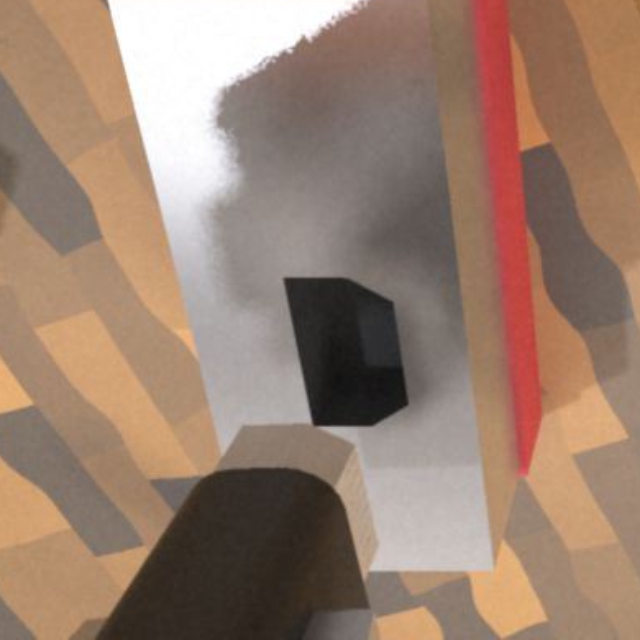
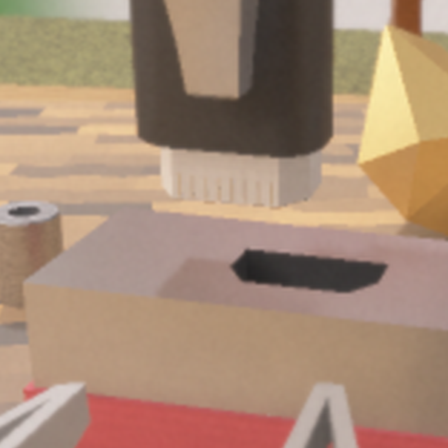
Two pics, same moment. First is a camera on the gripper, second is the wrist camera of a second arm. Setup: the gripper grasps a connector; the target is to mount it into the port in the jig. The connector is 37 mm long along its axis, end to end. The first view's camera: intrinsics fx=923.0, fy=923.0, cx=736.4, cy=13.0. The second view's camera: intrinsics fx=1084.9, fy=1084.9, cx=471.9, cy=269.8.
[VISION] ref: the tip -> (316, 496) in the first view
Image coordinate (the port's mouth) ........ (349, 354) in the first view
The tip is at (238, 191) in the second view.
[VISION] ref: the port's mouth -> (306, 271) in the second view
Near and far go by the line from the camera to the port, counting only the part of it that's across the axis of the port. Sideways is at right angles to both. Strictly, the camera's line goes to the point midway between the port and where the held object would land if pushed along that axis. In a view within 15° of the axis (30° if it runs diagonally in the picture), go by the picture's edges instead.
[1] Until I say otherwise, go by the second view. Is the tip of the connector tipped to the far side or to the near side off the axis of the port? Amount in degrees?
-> 0 degrees

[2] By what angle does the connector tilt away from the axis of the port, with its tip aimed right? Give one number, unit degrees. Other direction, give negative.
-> 0

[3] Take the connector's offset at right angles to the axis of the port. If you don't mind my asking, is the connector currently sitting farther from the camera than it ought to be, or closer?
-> farther

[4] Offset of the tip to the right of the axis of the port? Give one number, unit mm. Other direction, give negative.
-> -10

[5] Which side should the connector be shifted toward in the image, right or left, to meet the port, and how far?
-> Right, 10 mm

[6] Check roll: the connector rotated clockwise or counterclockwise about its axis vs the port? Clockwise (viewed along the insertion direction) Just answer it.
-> counterclockwise

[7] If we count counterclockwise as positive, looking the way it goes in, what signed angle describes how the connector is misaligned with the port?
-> 2°
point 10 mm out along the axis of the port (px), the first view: (316, 415)
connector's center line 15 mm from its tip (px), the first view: (255, 619)
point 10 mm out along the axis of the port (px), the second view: (306, 209)
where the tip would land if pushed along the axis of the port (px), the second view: (239, 261)
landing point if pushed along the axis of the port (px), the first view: (353, 422)

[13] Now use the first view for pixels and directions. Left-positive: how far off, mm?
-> -4 mm
